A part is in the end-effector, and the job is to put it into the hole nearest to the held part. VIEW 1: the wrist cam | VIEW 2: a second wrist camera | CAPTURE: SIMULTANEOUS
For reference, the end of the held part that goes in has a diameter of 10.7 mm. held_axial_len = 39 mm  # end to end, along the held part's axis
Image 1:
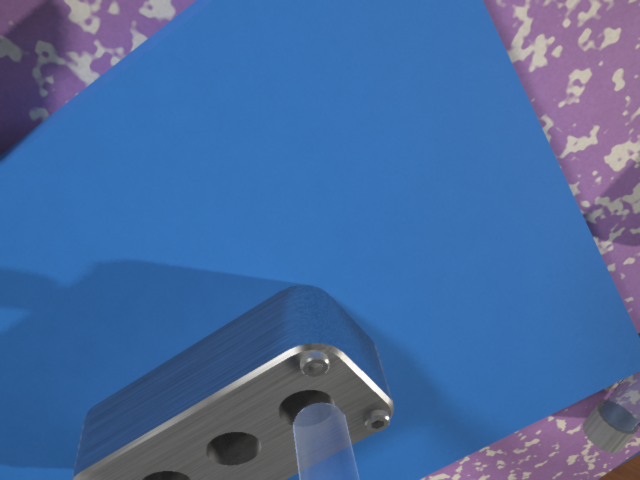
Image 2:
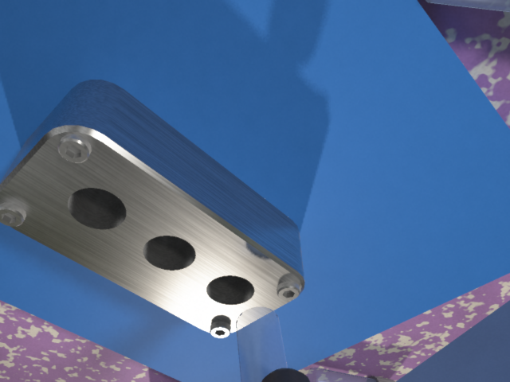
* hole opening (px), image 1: (306, 408)
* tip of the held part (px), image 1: (318, 420)
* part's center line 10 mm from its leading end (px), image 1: (326, 460)
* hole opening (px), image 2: (230, 290)
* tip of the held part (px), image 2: (257, 318)
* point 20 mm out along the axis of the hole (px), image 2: (227, 363)
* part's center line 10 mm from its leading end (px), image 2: (261, 355)
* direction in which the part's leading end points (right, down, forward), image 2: [-0.11, -0.63, 0.77]
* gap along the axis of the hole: 8.2 mm
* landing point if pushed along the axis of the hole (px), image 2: (256, 291)
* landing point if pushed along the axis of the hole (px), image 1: (313, 388)
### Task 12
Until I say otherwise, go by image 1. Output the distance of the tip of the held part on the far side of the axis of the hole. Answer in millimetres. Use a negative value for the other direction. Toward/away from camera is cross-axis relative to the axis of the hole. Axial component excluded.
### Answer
-6.4
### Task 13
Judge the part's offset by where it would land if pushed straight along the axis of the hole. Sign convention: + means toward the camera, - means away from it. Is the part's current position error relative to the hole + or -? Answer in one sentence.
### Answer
The error is +.
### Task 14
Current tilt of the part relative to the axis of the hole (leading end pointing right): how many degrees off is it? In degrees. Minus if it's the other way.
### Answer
0
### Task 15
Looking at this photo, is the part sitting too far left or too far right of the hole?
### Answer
It's sitting too far right.
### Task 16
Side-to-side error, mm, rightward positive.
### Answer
2.2 mm
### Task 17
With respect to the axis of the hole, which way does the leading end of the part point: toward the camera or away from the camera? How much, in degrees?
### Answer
6 deg away
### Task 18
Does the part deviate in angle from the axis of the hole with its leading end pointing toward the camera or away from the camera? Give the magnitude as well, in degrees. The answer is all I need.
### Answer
6 deg away
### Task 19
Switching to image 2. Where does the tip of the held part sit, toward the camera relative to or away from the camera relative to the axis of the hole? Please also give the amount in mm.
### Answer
0.2 mm away
